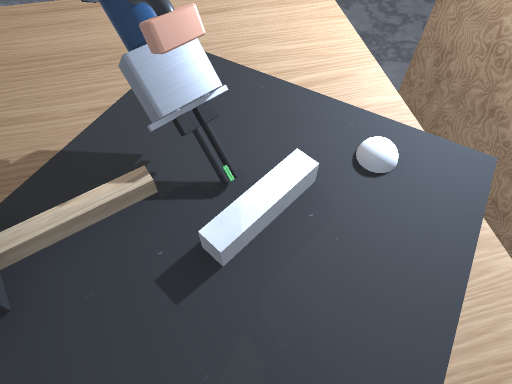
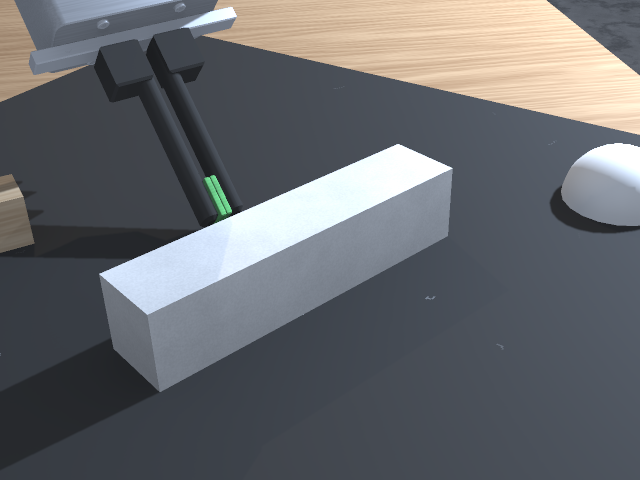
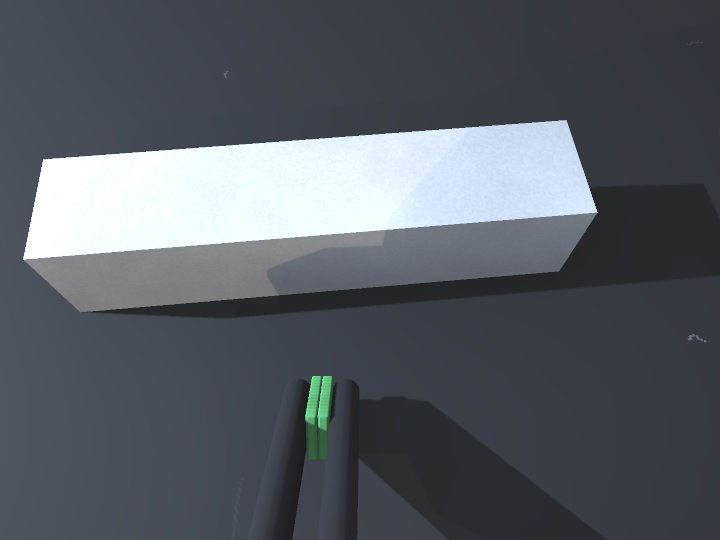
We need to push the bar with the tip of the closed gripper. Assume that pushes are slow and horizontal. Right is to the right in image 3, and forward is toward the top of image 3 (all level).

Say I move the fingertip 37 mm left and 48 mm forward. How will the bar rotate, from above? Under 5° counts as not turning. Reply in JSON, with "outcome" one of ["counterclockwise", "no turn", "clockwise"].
{"outcome": "clockwise"}

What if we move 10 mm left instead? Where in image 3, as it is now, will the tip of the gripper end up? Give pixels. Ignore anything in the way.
(283, 398)
